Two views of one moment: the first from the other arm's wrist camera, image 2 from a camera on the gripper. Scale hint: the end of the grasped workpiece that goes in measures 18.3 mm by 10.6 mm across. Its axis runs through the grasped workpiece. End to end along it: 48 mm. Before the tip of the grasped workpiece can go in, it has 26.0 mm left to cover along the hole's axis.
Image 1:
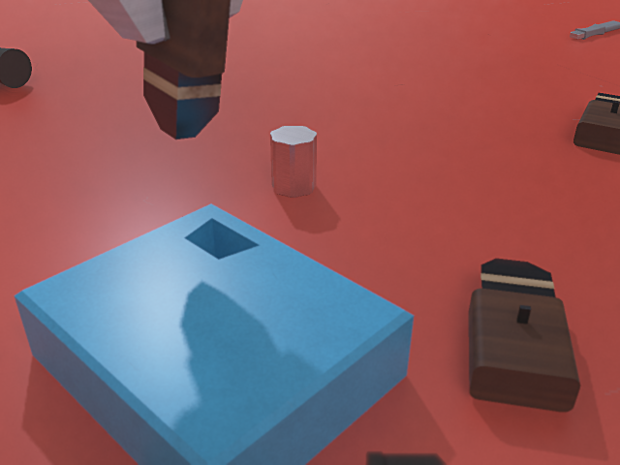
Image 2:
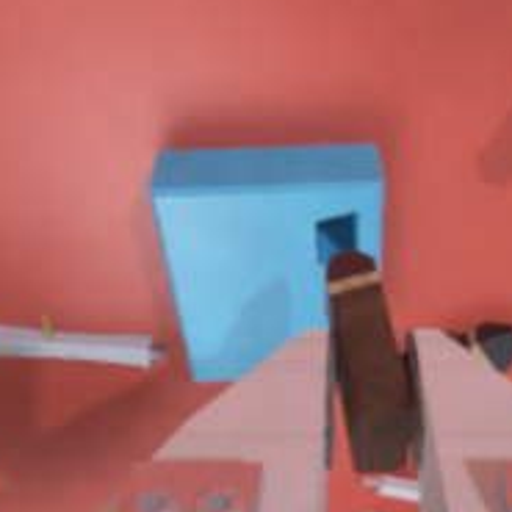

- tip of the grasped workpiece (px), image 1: (176, 132)
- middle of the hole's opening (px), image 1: (218, 239)
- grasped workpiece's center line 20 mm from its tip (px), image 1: (179, 54)
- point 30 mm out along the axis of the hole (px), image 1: (209, 132)
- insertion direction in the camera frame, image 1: [-0.01, 0.84, 0.54]
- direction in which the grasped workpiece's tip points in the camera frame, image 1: [-0.16, 0.82, 0.55]
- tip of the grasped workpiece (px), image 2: (342, 263)
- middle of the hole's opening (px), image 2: (337, 242)
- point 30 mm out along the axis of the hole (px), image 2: (344, 318)
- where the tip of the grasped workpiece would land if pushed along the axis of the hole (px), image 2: (336, 199)
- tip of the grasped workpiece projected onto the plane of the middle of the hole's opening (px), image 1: (186, 221)
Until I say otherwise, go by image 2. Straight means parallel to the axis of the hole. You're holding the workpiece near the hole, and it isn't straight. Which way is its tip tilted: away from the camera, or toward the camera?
toward
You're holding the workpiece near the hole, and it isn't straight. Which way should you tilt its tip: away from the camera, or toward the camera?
away
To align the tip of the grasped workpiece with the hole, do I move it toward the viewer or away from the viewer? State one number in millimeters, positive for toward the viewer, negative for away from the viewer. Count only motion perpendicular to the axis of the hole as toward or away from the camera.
-13.3
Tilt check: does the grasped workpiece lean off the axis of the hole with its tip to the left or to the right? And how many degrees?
4.8° left
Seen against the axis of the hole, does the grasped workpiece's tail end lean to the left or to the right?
right
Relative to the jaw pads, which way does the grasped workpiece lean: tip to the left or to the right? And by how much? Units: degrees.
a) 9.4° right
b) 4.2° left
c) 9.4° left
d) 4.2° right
c
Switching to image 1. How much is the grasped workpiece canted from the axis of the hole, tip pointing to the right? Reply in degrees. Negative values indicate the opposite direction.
-8.3
